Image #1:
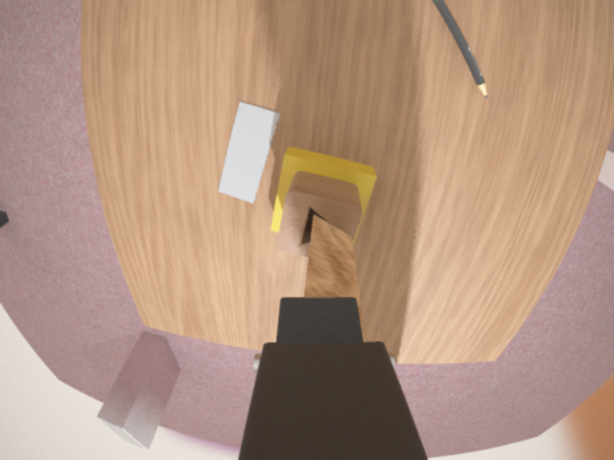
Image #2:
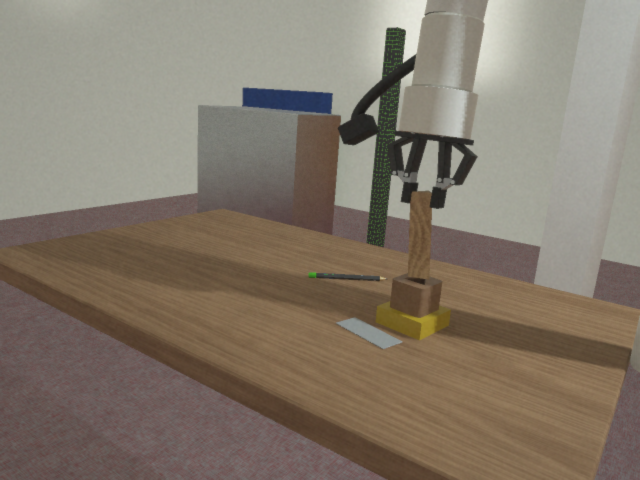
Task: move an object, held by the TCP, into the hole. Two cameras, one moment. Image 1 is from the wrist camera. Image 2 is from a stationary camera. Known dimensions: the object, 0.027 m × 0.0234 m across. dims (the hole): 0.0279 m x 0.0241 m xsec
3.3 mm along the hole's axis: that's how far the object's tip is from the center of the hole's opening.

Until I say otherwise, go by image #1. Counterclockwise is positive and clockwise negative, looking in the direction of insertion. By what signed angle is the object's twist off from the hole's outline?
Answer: +12°
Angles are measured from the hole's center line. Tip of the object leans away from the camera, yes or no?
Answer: Yes
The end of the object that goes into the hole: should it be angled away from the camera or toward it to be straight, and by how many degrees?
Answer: Toward the camera, 6°
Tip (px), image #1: (325, 235)
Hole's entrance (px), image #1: (317, 230)
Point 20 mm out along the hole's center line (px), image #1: (315, 248)
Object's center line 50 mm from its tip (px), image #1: (324, 283)
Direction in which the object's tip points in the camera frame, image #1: [0.07, -0.43, 0.90]
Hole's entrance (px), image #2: (417, 280)
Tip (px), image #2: (420, 276)
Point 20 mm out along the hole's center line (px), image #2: (419, 264)
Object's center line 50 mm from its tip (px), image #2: (422, 235)
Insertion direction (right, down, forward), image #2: [-0.06, 0.96, 0.26]
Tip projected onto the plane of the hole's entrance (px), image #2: (420, 279)
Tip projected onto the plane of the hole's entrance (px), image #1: (326, 232)
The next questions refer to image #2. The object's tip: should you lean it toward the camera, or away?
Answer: away
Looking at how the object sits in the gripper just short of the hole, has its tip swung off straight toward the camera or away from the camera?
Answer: Its tip has swung 3° toward the camera.
